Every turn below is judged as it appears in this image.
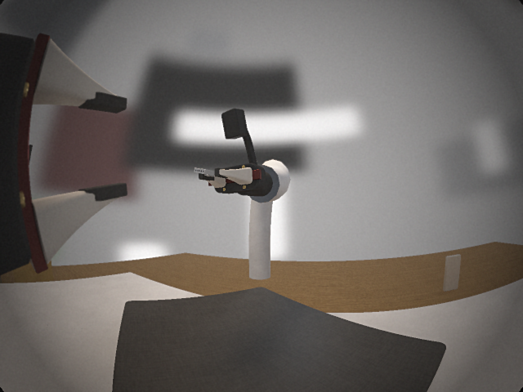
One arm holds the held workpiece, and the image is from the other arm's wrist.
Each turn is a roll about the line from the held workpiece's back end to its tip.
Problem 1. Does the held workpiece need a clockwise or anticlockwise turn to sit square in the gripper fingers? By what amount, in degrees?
14 degrees anticlockwise

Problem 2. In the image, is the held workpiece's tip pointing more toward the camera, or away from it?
Toward

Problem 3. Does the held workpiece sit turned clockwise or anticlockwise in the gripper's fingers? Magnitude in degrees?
14 degrees clockwise
